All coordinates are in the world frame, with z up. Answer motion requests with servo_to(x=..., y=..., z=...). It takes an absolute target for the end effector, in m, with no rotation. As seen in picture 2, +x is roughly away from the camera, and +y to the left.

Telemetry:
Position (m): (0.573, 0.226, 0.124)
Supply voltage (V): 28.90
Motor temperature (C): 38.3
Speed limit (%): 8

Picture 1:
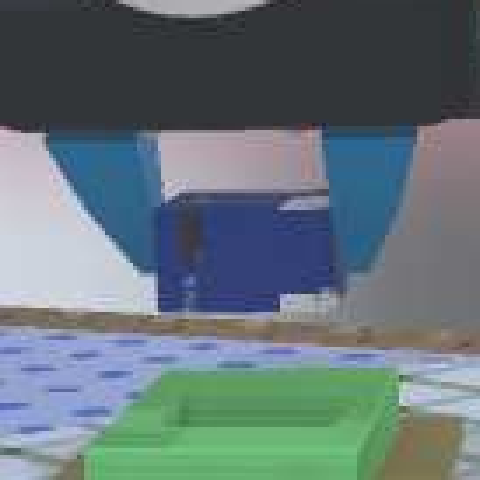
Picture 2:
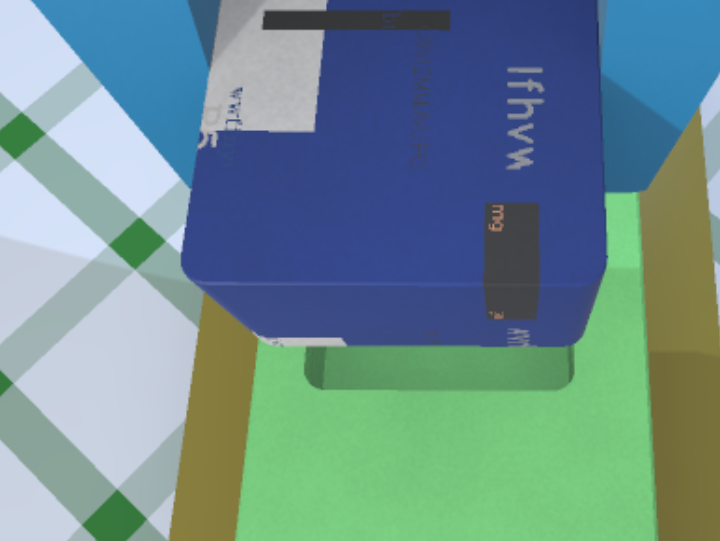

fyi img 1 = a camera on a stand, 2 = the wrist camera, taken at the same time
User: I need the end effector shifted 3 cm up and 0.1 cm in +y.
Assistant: servo_to(x=0.573, y=0.227, z=0.154)

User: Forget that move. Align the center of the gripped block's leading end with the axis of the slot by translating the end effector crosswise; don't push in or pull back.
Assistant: servo_to(x=0.573, y=0.226, z=0.124)
